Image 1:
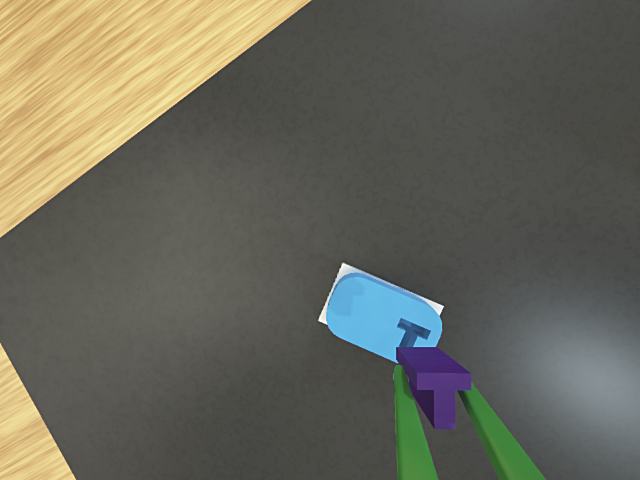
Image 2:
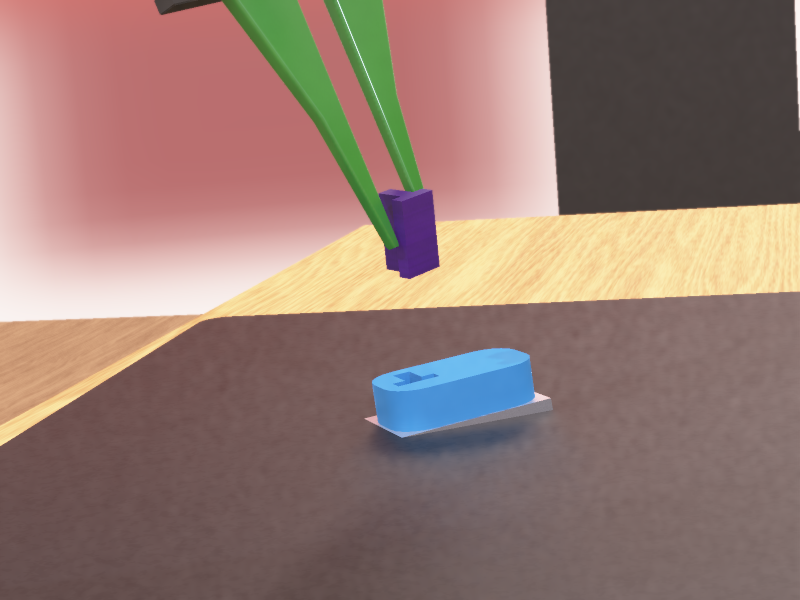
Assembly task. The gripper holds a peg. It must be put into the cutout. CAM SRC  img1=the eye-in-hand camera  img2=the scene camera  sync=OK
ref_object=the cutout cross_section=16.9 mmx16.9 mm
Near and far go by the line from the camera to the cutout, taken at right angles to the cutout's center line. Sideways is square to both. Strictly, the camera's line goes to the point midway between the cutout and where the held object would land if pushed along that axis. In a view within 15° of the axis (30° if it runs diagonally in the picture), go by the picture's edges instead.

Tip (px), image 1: (417, 368)
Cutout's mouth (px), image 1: (409, 338)
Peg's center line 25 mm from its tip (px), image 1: (439, 394)
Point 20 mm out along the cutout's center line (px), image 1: (418, 354)
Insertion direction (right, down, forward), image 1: [0.07, -0.05, 1.00]
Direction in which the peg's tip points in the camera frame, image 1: [0.01, 0.07, 1.00]
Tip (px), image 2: (408, 269)
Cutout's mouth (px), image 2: (409, 377)
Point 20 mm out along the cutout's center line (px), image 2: (402, 325)
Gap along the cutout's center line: 0.0403 m
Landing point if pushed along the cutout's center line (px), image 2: (424, 374)
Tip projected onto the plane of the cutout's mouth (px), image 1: (399, 333)

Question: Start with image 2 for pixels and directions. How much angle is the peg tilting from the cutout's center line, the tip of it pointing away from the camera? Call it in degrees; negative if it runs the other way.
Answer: 7

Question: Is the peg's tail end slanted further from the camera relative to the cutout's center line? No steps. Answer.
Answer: No

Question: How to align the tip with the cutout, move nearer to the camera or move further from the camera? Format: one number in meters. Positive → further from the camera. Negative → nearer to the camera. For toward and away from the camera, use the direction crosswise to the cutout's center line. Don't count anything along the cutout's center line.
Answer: -0.0016

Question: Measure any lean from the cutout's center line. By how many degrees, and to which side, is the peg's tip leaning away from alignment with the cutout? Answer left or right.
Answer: 2 degrees, left

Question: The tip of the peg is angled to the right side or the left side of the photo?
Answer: It is angled to the left side.

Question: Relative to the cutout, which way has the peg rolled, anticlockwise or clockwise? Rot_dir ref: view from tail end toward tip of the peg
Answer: Anticlockwise

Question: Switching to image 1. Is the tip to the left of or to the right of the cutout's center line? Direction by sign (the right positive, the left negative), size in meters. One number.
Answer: -0.0031

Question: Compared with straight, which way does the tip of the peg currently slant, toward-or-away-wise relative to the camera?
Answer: Away from the camera
